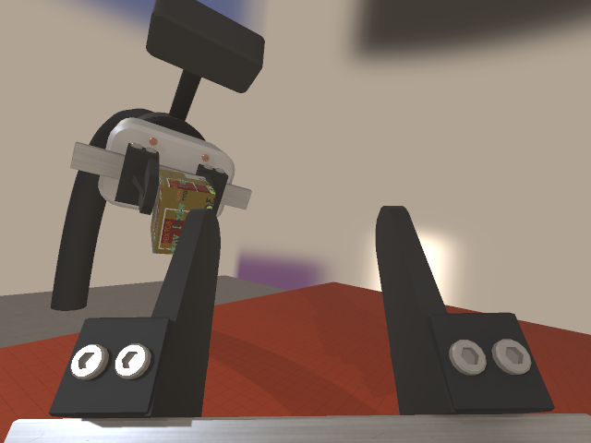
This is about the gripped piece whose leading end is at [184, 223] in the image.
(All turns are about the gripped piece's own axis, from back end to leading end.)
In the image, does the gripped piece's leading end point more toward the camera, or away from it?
Toward

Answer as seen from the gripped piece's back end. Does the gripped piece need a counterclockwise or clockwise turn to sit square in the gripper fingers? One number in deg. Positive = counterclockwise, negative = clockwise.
5
